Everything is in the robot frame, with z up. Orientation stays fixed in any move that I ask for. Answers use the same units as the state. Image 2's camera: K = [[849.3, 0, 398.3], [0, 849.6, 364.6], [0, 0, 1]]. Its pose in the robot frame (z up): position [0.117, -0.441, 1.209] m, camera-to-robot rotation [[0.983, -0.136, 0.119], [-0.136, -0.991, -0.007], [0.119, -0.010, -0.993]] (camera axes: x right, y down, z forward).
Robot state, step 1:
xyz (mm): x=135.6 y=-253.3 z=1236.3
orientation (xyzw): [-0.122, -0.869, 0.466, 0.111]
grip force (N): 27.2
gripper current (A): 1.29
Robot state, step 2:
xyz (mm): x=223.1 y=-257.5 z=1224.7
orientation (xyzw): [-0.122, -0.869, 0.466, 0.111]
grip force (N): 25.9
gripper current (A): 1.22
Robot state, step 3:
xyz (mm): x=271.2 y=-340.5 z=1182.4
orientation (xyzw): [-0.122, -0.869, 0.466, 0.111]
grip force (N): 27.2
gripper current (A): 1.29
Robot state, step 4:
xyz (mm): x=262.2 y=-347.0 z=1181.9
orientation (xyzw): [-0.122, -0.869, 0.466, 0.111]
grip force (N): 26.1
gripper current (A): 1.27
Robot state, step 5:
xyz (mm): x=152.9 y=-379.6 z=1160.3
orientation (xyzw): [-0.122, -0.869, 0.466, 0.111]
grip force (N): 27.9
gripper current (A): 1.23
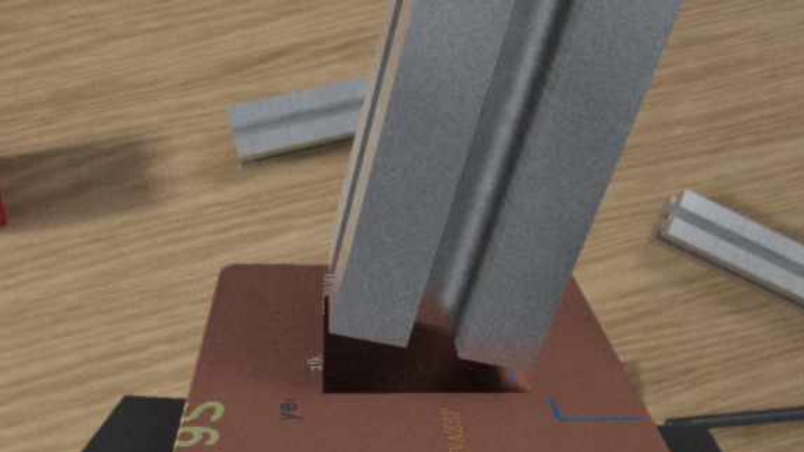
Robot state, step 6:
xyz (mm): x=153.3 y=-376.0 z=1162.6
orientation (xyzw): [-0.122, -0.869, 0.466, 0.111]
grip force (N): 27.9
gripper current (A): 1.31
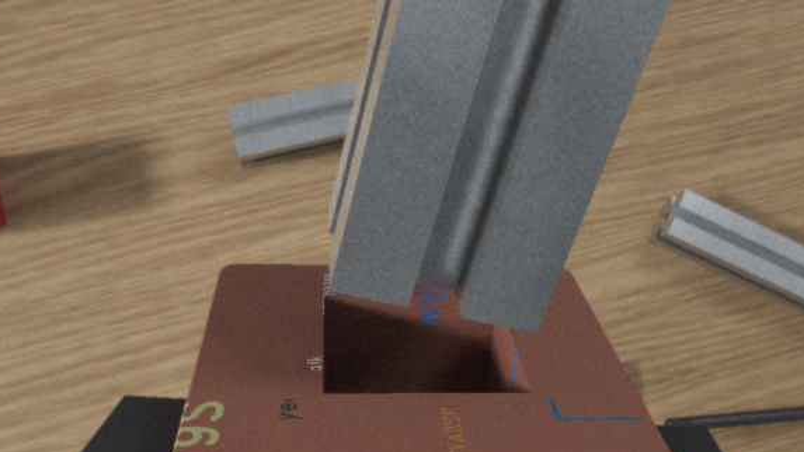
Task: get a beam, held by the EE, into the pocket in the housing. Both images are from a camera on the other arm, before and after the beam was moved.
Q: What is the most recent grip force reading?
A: 27.9 N

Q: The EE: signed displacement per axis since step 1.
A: x=17.7 y=-122.7 z=-73.7

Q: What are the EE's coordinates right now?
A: x=153.3 y=-376.0 z=1162.6
